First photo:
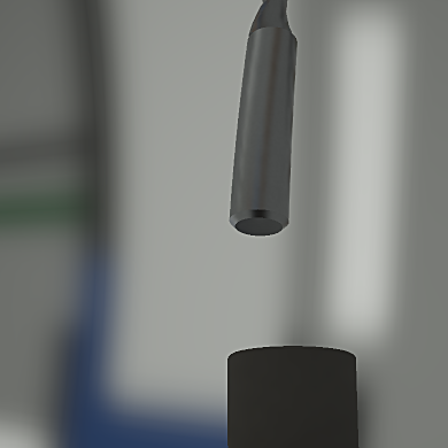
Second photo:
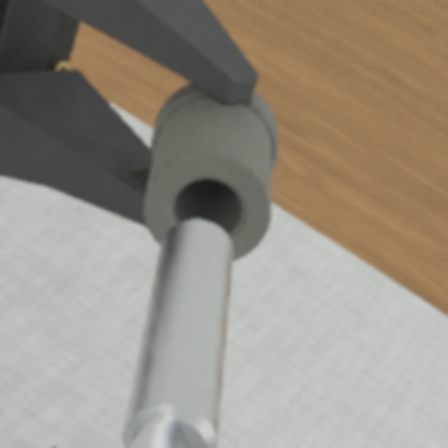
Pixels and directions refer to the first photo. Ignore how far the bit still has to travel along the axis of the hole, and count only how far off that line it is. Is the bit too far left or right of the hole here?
left
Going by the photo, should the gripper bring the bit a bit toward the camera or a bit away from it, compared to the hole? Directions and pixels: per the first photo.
A bit away from the camera, 1.1 mm.
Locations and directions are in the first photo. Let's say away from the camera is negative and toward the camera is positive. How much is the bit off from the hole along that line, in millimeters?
+1.1 mm
